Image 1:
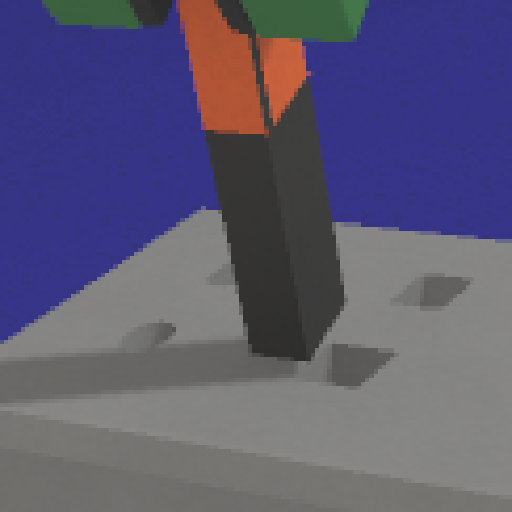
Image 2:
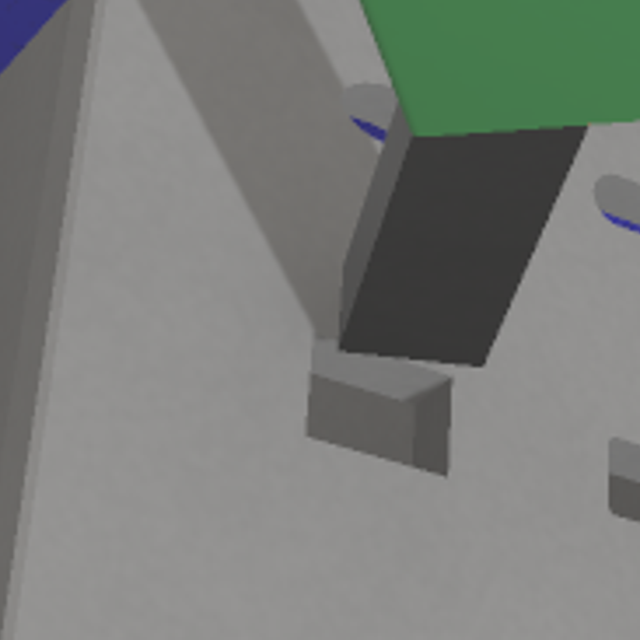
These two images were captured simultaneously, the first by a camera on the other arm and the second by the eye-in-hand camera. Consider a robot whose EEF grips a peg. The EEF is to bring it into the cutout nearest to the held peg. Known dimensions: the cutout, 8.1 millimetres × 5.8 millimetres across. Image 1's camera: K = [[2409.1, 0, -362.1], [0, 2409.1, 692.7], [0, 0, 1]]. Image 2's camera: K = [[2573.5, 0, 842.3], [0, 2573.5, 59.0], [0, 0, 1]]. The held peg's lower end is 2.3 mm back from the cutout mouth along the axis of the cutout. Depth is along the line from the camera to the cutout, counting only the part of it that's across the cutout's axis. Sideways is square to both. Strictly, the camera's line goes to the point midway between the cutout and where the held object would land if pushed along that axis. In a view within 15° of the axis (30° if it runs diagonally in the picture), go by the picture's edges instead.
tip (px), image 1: (298, 330)
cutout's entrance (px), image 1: (343, 365)
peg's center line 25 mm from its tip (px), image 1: (250, 70)
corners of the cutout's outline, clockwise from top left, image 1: (287, 378), (331, 342), (399, 352), (356, 388)
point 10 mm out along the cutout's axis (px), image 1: (346, 245)
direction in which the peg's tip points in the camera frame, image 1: [0.33, 0.66, 0.68]
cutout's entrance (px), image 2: (381, 405)
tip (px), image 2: (412, 318)
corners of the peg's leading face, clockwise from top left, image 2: (342, 267), (485, 284), (482, 369), (336, 353)
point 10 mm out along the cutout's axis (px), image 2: (489, 321)
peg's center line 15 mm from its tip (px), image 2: (474, 157)
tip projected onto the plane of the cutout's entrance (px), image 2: (388, 337)
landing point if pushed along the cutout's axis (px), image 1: (298, 357)
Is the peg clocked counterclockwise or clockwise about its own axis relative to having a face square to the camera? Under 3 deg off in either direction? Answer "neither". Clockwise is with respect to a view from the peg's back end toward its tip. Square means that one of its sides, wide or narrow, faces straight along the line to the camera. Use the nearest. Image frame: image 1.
clockwise
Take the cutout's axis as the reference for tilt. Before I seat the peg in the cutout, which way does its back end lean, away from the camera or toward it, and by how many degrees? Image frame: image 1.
Toward the camera, by 19 degrees.
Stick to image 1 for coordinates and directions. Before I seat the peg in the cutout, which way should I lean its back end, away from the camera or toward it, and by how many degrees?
Away from the camera, by 19 degrees.
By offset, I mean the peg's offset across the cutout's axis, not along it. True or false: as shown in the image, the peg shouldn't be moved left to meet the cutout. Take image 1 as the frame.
True
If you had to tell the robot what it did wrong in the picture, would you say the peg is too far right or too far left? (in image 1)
I'd say it's too far left.
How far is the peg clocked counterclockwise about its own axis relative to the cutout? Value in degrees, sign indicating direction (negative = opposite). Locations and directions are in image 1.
0
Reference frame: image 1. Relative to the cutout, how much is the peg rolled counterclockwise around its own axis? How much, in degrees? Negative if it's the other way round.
0
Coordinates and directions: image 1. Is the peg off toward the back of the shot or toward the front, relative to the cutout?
Toward the back
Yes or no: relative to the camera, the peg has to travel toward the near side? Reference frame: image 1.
Yes
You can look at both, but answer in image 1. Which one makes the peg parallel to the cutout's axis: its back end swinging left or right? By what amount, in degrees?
right, 8 deg
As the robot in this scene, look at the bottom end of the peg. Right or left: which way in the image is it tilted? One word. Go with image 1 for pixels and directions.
right
